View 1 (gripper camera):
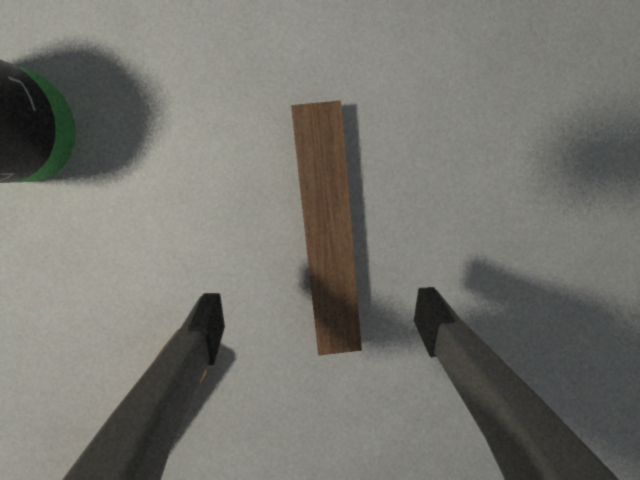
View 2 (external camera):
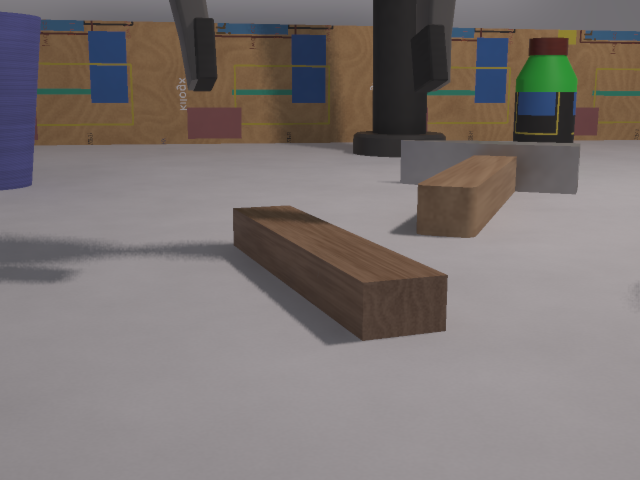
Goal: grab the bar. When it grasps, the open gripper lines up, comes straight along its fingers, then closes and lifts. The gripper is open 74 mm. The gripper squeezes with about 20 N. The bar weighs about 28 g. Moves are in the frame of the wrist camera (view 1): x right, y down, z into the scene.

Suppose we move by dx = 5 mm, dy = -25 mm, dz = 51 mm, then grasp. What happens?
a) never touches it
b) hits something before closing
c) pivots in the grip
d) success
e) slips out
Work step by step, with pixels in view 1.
Open fingertips: (258, 242) and (398, 239)
Their height above the table: 8 mm
Way in: clear.
The fingers overlap it by 9 mm from their tips.
Width at the pads: 24 mm
Once gripped, the pads press on it head-on.
Weight: about 28 g
Center of mass: (327, 233)
The pads can hold that.
Answer: d
